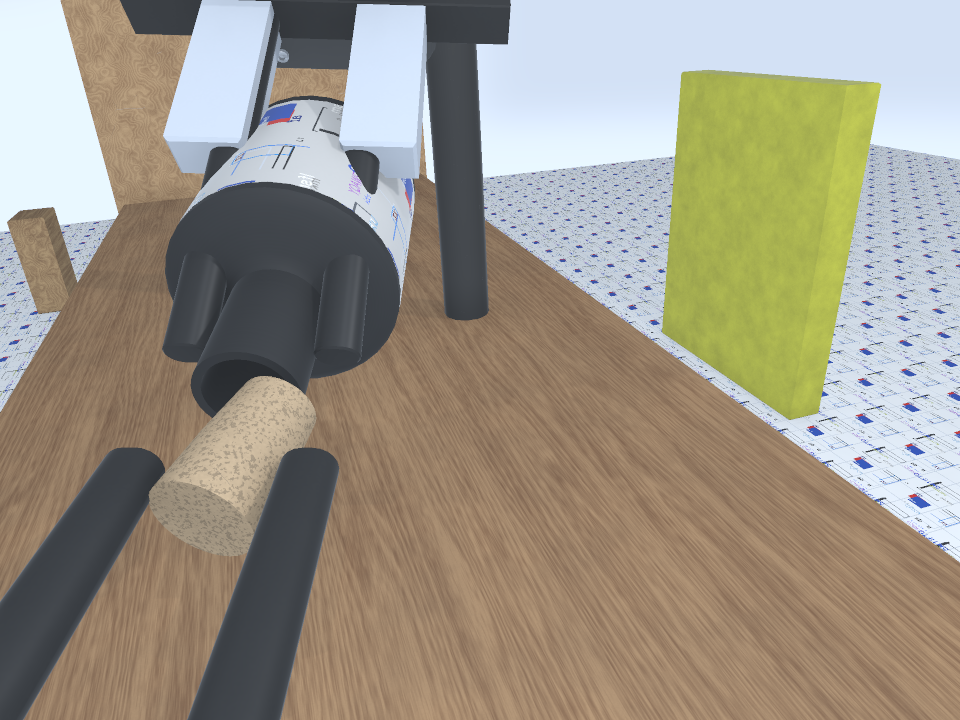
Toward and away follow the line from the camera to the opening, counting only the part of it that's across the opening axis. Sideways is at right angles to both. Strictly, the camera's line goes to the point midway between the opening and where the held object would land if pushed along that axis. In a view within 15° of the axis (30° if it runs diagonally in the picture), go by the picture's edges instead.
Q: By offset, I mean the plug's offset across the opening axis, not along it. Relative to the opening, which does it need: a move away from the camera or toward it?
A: away

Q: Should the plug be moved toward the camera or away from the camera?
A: away from the camera

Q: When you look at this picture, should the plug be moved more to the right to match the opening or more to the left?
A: left

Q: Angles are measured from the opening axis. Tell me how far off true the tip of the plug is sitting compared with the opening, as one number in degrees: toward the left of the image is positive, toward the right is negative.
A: -13°
